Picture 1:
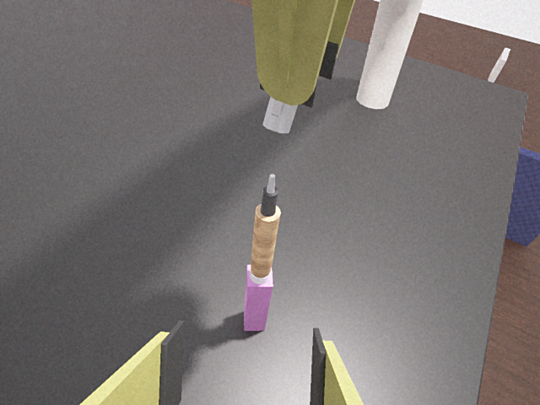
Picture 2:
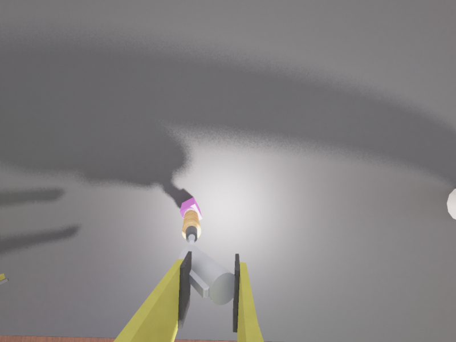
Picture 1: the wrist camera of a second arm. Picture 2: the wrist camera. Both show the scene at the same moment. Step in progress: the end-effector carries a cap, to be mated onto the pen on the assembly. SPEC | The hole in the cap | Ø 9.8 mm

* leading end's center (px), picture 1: (275, 128)
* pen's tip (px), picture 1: (272, 175)
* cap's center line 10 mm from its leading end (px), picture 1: (282, 106)
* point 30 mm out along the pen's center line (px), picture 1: (278, 125)
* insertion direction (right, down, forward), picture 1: [-0.09, 0.69, 0.71]
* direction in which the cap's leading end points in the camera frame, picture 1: [-0.28, 0.87, 0.41]
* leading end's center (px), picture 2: (190, 257)
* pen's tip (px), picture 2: (191, 242)
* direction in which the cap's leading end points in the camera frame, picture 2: [-0.53, -0.04, 0.85]
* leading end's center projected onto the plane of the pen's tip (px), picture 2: (190, 240)
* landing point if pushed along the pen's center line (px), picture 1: (270, 176)

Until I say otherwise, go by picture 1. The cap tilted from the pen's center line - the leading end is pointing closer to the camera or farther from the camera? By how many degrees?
21° closer

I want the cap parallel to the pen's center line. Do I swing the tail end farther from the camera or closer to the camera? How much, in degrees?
21° closer

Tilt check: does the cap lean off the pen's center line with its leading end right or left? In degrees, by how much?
10° left

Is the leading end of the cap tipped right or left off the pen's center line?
left

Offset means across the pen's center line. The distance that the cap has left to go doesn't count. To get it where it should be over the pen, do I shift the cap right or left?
right

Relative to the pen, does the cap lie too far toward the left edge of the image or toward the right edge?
It lies too far toward the left edge.
